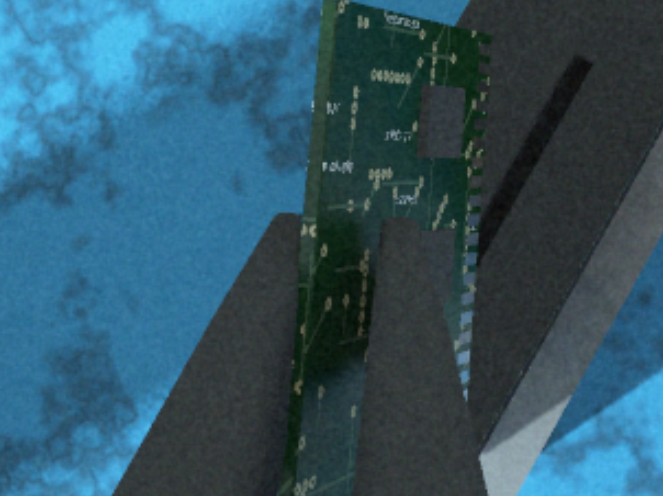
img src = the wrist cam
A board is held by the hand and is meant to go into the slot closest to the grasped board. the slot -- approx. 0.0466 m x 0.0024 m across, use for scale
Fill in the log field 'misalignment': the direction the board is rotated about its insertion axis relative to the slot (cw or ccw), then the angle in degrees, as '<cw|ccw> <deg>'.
ccw 27
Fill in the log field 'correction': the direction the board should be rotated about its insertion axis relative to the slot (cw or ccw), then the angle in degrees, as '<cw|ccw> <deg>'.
cw 27
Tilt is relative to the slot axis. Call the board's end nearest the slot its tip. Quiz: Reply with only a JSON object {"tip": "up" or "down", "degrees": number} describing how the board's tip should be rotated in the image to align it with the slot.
{"tip": "up", "degrees": 3}
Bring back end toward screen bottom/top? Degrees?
Toward screen bottom, 3°
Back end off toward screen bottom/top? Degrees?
Toward screen top, 3°
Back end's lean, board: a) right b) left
b
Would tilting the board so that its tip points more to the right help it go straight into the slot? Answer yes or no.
no
